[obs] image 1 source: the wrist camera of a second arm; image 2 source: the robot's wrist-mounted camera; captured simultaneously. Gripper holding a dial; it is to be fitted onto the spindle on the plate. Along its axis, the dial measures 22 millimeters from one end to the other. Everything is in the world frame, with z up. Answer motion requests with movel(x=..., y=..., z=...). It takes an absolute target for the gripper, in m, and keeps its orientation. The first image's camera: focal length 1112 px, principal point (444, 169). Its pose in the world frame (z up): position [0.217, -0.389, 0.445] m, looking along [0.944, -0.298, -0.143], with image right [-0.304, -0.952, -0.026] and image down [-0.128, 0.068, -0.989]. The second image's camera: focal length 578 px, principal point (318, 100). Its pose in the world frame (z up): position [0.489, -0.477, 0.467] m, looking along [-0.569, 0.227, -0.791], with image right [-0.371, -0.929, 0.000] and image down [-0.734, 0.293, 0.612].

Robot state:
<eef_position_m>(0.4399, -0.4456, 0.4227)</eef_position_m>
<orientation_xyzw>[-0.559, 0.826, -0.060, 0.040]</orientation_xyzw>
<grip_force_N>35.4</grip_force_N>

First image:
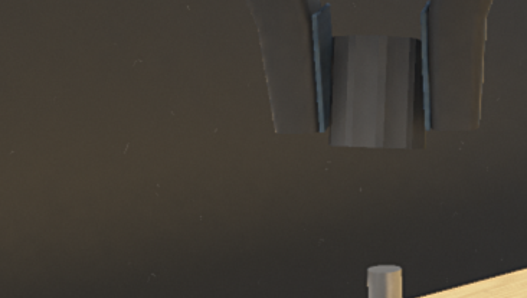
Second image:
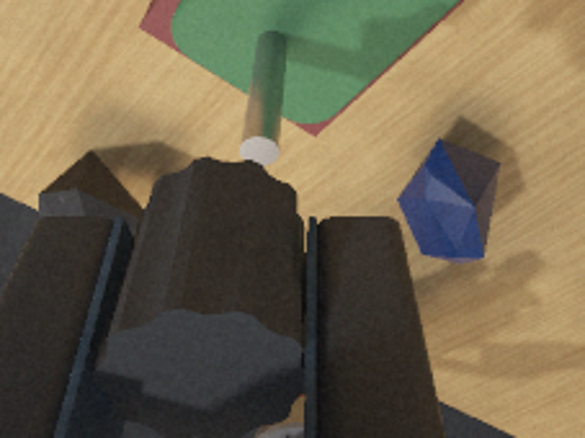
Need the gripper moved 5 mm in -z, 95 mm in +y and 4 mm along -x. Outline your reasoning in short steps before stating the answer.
Now at (0.4399, -0.4456, 0.4227)
Move by (-0.0040, 0.0950, -0.0050)
x: 0.4399 - 0.0040 = 0.4359
y: -0.4456 + 0.0950 = -0.3506
z: 0.4227 - 0.0050 = 0.4177
So: movel(x=0.4359, y=-0.3506, z=0.4177)
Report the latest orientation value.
[-0.559, 0.826, -0.060, 0.040]
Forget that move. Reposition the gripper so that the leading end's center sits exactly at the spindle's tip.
movel(x=0.4301, y=-0.4438, z=0.3992)
